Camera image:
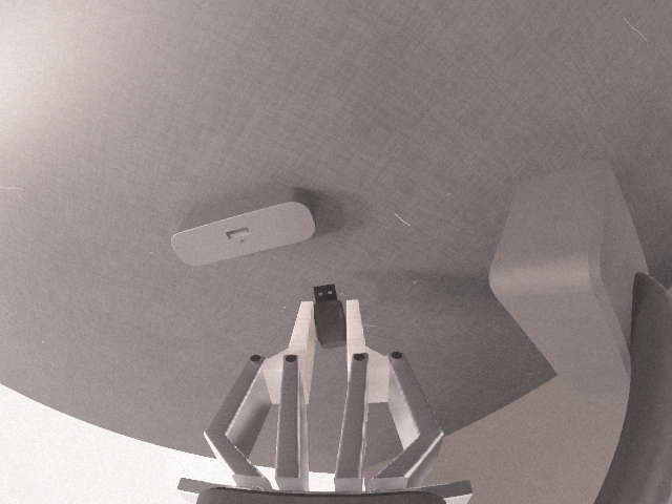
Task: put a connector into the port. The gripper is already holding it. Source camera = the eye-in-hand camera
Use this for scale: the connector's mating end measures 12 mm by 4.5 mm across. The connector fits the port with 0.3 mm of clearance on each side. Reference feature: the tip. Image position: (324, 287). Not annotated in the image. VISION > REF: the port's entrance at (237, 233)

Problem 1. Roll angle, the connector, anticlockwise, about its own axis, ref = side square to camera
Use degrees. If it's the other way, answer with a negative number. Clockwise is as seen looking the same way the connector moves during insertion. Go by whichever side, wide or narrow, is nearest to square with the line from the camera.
-1.6
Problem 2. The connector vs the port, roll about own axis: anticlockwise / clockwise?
Clockwise
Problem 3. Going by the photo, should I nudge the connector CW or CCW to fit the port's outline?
Nudge it 10.6° CCW.
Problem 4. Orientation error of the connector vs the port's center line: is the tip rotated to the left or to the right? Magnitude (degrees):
Left, 7.4°
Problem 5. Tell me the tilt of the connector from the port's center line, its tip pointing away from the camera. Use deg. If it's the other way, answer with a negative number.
-6.2
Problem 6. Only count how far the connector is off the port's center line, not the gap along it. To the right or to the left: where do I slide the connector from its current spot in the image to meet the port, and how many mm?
To the left, 49 mm
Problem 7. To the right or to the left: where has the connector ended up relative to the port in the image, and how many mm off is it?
To the right, 49 mm
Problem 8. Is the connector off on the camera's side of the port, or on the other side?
the other side
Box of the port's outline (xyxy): [225, 226, 250, 239]
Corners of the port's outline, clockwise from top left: (225, 232), (246, 226), (250, 234), (229, 239)
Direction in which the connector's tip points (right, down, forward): [-0.16, -0.76, 0.63]
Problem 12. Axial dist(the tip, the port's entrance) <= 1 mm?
No
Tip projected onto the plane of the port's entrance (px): (323, 279)
